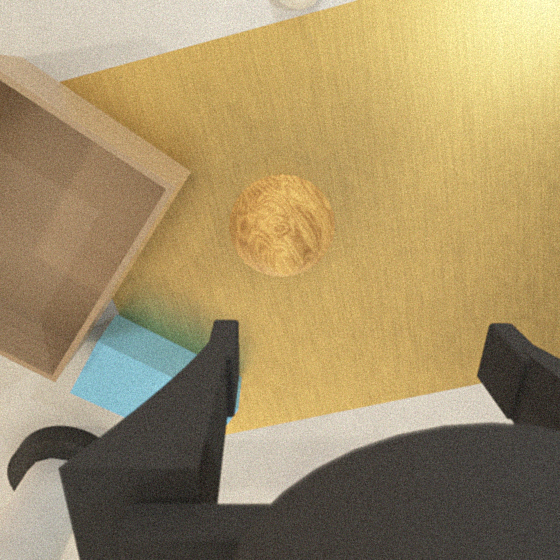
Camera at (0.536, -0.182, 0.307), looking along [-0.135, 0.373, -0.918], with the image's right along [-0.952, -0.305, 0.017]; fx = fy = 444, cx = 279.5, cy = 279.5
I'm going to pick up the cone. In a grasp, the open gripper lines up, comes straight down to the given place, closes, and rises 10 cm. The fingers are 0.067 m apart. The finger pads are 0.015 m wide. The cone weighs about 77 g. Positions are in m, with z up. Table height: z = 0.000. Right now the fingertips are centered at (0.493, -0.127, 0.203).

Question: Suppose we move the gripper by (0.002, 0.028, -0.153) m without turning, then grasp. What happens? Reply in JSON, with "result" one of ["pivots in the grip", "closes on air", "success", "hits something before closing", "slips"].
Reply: {"result": "success"}
